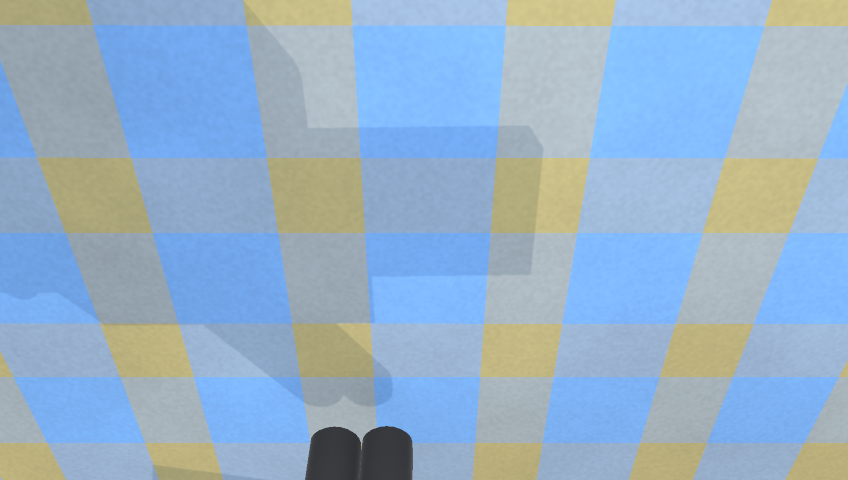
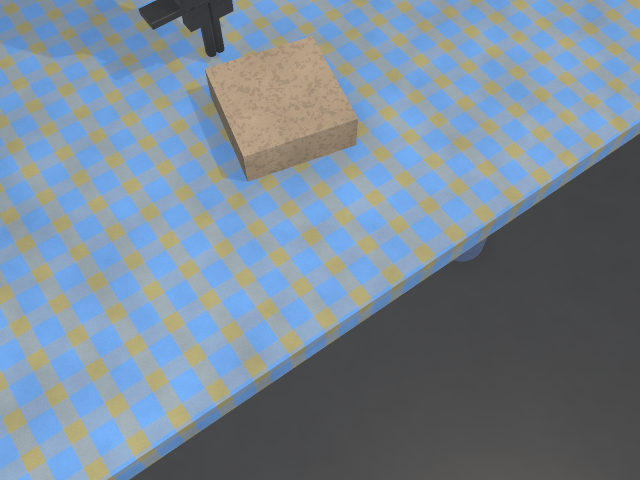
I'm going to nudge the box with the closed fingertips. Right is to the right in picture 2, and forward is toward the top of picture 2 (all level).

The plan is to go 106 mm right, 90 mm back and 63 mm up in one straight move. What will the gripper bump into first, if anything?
The box
